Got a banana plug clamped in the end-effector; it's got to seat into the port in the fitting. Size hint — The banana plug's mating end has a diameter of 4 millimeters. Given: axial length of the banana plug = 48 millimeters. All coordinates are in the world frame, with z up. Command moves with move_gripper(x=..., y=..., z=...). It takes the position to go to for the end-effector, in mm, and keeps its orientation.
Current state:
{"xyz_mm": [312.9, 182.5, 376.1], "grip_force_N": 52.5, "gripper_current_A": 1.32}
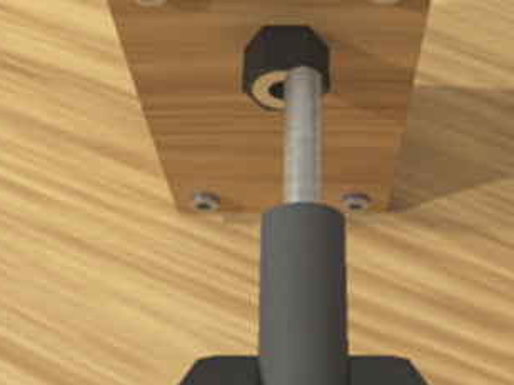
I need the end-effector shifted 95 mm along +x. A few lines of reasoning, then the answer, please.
Now at [312.9, 182.5, 376.1]
Move by [95.0, 0.0, 0.0]
x: 312.9 + 95.0 = 407.9
y: 182.5 + 0.0 = 182.5
z: 376.1 + 0.0 = 376.1
Final answer: move_gripper(x=407.9, y=182.5, z=376.1)
